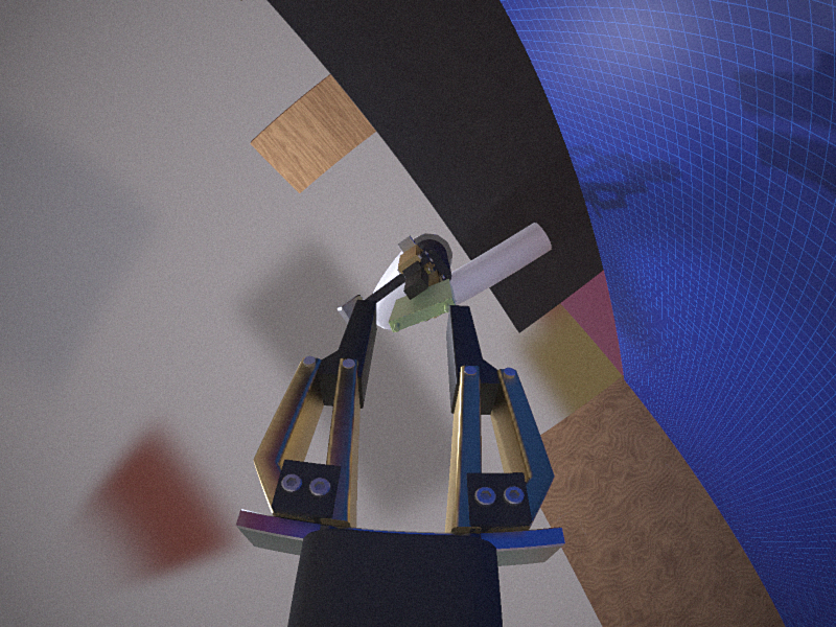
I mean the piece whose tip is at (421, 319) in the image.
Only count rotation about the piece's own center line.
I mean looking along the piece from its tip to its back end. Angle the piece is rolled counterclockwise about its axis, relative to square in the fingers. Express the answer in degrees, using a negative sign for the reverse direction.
-12.6
